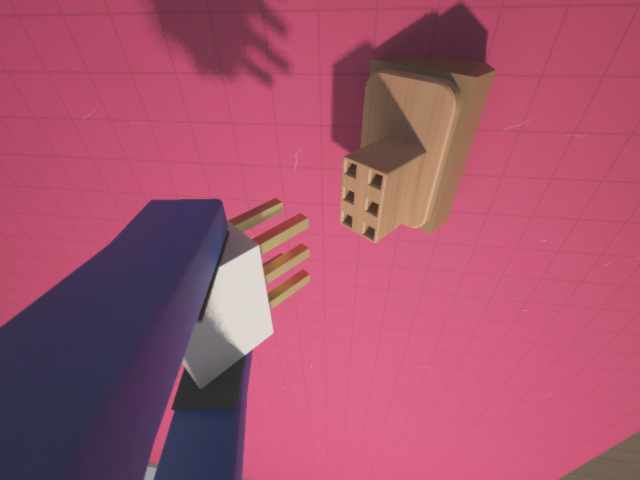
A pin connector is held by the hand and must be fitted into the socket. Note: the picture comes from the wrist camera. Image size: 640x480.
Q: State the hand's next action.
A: It's lined up and straight, so guide it straight in.
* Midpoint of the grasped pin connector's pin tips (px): (293, 241)
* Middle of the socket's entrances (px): (359, 201)
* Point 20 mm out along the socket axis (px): (324, 222)
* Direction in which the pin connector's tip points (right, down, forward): [0.71, -0.45, 0.54]
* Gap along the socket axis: 34.9 mm
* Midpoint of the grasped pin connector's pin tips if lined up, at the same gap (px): (293, 241)
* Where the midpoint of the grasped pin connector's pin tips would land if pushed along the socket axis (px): (359, 201)
